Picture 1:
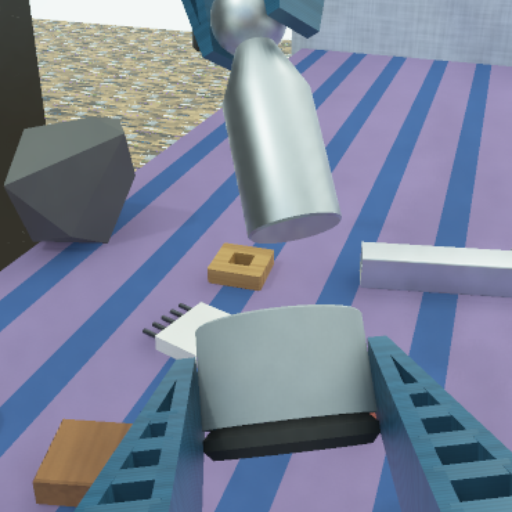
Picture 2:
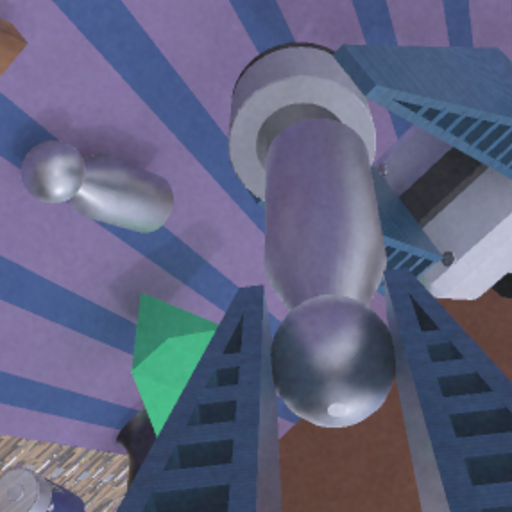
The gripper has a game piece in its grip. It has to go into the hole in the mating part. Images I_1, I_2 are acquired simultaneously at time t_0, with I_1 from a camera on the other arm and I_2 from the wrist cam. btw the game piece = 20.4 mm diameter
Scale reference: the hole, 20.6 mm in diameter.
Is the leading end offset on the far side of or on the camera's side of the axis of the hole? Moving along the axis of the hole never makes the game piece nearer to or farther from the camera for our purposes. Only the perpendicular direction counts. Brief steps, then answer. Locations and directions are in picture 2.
Picture 2: leading end at [317, 161], hole at [302, 145]
Picture 1: leading end at [295, 230], hole at [278, 322]
Let g be the gap along the axis, d the offset away from picture 2's camera, and s the offset to the right in picture 2
s ≈ 2.8 mm
In picture 2 it looks 3.3 mm out along the axis: 0.44 g + 0.9 d - 0.01 s = 3.3
In picture 1 it looks 18.7 mm out along the axis: 0.99 g + 0.12 d + 0.11 s = 18.7
Solving: g = 19.3 mm, d = -5.7 mm
So: Camera's side

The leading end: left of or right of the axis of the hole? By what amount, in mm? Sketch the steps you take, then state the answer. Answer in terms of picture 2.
Leading end at [317, 161], hole at [302, 145]
Gap along the axis ≈ 19.3 mm
Pushed straight in, it lands at [312, 121]
Its miss has a component of 12.5 px right
Scale that way ≈ 4.55 px/mm
Offset = 12.5 / 4.55 = 2.7 mm
So: 2.7 mm right
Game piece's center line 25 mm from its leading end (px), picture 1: [271, 123]
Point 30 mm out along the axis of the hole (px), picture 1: [262, 182]
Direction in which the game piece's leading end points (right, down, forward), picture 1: [0.20, 0.94, -0.29]
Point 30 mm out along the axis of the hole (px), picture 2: [308, 215]
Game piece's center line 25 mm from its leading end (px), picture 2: [323, 241]
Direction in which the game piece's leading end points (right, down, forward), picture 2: [-0.01, -0.48, 0.88]
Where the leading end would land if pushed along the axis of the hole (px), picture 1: [307, 321]

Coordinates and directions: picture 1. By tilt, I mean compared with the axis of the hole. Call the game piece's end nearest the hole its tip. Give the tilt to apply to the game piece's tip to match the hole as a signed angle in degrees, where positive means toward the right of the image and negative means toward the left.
-5°
